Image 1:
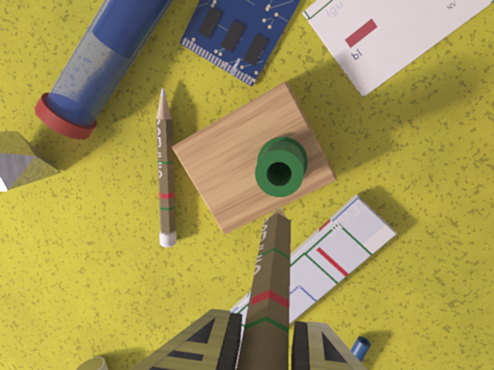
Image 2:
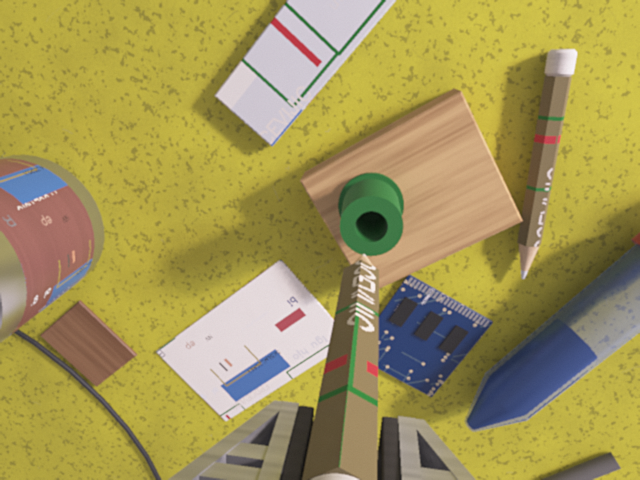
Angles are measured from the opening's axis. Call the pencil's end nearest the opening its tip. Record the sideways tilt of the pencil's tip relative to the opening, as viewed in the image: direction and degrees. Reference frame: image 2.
Right, 2°

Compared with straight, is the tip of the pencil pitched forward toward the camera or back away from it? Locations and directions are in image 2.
The tip is pitched back away from the camera.

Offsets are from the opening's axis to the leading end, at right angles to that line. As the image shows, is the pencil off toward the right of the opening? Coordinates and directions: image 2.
No

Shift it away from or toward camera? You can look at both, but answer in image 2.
Away
